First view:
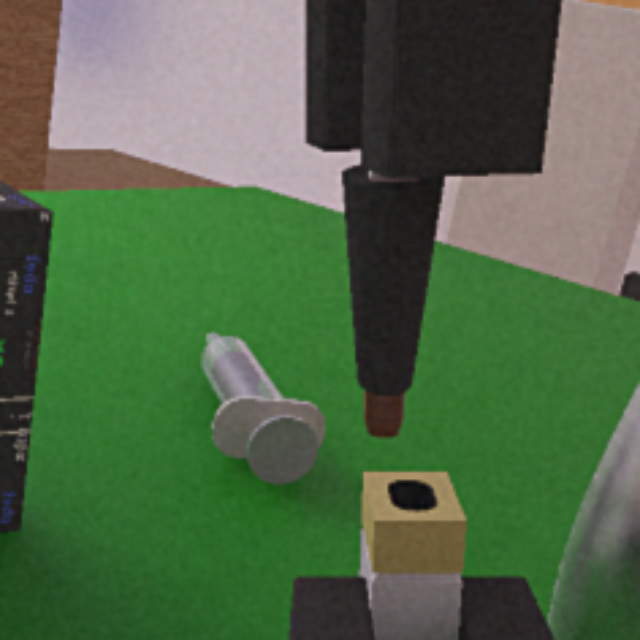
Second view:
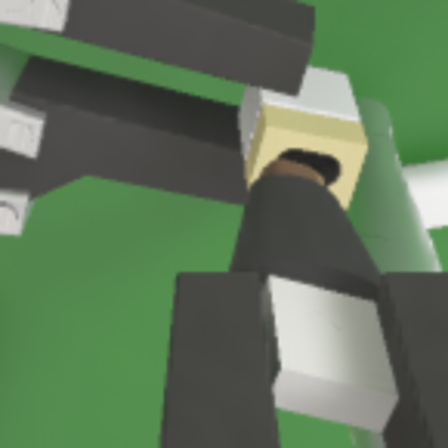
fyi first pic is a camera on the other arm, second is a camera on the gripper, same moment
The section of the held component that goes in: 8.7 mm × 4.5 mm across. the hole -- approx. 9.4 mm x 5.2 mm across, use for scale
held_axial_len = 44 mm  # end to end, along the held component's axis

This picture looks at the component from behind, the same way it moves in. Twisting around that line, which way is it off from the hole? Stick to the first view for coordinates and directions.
Clockwise.
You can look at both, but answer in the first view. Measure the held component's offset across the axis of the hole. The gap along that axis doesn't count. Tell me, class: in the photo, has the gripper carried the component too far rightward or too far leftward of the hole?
It has carried it too far leftward.
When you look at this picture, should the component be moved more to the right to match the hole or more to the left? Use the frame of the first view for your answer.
right
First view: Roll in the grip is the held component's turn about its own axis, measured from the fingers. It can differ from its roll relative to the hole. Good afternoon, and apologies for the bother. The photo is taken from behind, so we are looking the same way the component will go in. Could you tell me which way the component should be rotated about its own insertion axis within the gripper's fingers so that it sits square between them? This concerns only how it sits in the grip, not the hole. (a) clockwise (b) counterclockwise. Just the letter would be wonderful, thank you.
b
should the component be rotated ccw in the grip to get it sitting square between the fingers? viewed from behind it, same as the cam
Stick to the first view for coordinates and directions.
yes
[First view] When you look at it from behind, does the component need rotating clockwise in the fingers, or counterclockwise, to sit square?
counterclockwise
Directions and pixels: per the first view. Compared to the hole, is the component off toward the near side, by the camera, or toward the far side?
Toward the near side, 5 mm.
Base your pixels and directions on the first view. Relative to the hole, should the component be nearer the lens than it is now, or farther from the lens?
Farther
